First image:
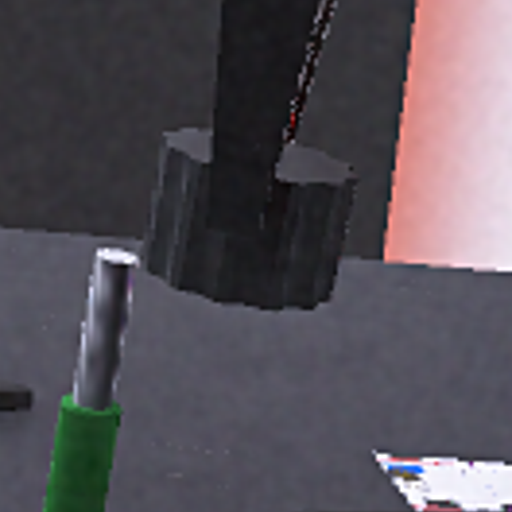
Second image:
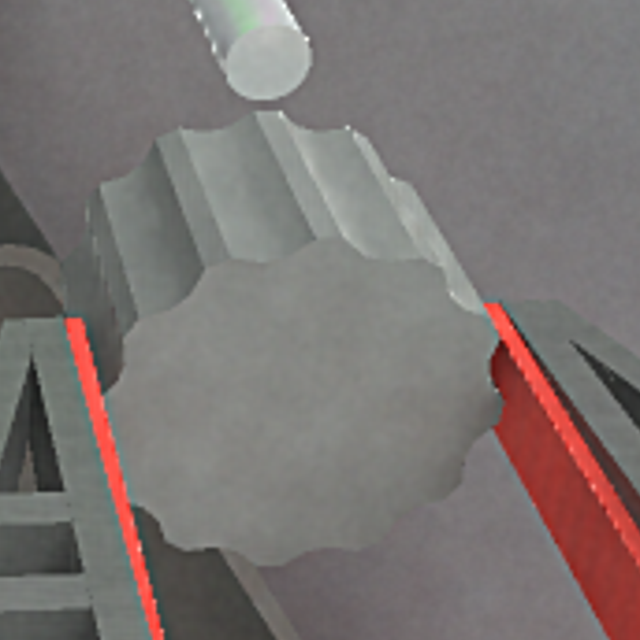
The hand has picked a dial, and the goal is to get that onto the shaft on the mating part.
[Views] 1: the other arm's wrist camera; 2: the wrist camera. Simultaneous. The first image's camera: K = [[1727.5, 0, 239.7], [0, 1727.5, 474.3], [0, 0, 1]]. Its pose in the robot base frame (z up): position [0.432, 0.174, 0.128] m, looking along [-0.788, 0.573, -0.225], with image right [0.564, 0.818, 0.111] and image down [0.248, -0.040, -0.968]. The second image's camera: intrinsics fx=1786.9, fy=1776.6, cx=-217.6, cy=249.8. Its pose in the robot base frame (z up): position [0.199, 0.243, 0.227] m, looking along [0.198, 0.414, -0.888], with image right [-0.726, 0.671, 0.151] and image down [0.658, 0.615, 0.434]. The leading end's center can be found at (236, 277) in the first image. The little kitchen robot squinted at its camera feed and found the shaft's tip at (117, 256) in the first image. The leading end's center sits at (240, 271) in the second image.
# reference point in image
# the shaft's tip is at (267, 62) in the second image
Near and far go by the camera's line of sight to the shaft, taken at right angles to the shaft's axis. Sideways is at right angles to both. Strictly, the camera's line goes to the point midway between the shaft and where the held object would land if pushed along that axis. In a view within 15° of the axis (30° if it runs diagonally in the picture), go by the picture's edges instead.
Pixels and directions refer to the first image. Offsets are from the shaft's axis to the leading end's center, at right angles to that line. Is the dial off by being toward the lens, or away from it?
Toward the lens, 2.6 mm.
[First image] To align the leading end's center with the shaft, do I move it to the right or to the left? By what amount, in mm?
19.7 mm left
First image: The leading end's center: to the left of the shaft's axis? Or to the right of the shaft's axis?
Right
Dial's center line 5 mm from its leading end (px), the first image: (241, 248)
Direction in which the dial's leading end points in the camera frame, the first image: [-0.19, 0.91, 0.38]
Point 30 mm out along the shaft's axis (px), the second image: (370, 256)
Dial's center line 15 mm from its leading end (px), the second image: (281, 371)
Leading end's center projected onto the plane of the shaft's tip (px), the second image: (238, 266)
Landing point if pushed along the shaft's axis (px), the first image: (234, 282)
